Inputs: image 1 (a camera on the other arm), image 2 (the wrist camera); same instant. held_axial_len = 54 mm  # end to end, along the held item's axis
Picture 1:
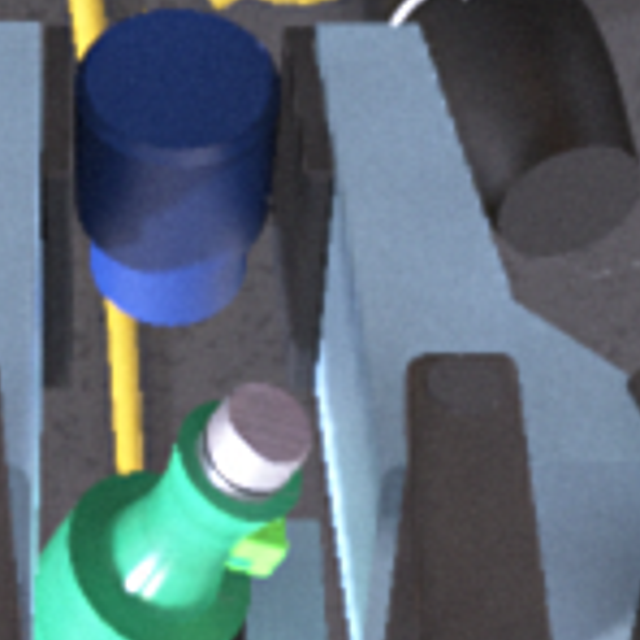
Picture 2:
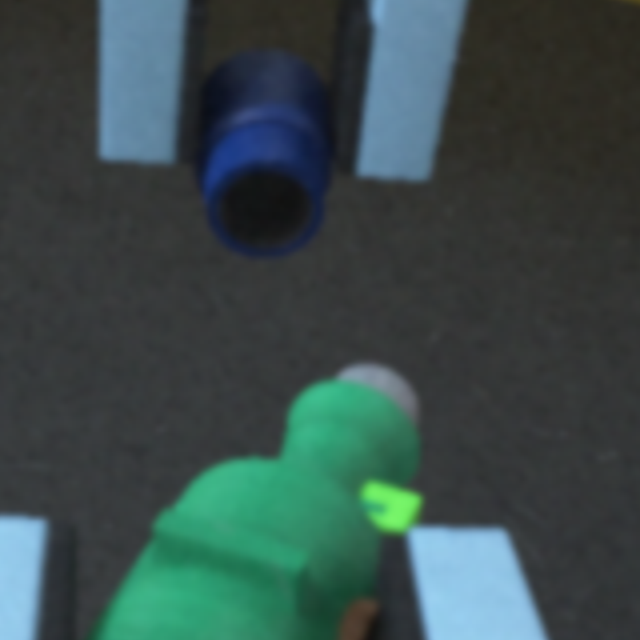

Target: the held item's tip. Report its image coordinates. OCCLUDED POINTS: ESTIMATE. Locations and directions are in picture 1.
(269, 422)
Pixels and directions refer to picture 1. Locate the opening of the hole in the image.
(168, 259)
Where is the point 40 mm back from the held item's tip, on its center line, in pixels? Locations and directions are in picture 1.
(114, 619)
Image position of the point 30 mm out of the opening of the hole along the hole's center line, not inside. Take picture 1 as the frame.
(158, 444)
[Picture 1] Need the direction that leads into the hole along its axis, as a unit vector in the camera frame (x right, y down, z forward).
[0.02, -0.73, -0.69]
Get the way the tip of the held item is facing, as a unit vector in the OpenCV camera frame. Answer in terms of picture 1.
[0.39, -0.70, -0.59]
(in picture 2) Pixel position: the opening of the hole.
(265, 210)
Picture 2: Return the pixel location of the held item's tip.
(375, 403)
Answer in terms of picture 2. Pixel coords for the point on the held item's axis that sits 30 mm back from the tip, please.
(272, 575)
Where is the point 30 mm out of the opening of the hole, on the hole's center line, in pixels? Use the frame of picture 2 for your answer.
(269, 370)
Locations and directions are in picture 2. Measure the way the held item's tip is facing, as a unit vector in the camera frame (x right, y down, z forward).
[0.42, -0.52, 0.74]
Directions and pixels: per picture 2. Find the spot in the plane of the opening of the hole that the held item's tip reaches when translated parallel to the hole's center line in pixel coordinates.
(358, 237)
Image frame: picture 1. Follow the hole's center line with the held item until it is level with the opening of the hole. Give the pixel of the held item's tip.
(293, 233)
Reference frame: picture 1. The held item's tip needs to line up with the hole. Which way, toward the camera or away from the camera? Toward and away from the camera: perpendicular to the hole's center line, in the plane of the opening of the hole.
Toward
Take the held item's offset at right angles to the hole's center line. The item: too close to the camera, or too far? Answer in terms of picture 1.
Too far
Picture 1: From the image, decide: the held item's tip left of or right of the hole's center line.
Right
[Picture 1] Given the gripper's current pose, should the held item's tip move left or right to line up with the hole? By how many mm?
Left, 10.7 mm
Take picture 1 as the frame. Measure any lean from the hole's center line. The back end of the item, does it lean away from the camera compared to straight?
No
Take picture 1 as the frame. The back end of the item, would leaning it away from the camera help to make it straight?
Yes
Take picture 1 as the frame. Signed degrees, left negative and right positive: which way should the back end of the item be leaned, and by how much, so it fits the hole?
+21.5°
